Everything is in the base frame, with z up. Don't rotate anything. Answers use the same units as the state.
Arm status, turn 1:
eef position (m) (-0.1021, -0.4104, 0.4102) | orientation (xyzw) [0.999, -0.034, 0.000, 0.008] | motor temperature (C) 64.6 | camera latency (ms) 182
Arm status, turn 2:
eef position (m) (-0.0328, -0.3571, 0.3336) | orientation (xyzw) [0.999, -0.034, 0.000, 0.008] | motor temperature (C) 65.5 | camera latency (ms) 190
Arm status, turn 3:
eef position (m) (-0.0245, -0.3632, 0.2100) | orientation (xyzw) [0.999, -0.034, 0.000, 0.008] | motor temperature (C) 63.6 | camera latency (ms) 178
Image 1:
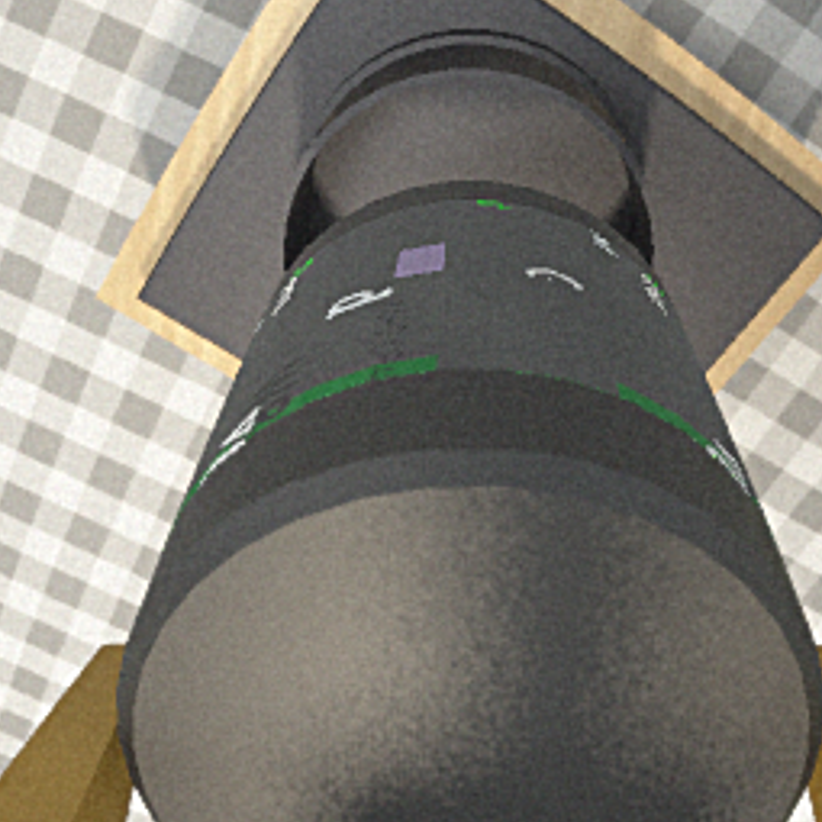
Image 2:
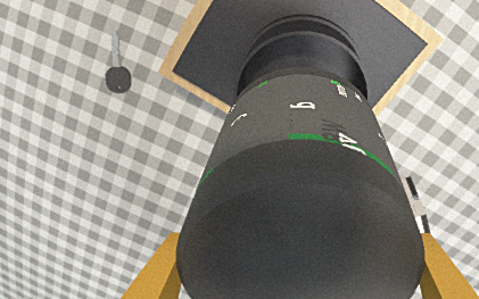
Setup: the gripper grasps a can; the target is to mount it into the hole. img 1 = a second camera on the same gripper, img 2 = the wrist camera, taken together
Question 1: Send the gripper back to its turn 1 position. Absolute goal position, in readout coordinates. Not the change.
(-0.1021, -0.4104, 0.4102)
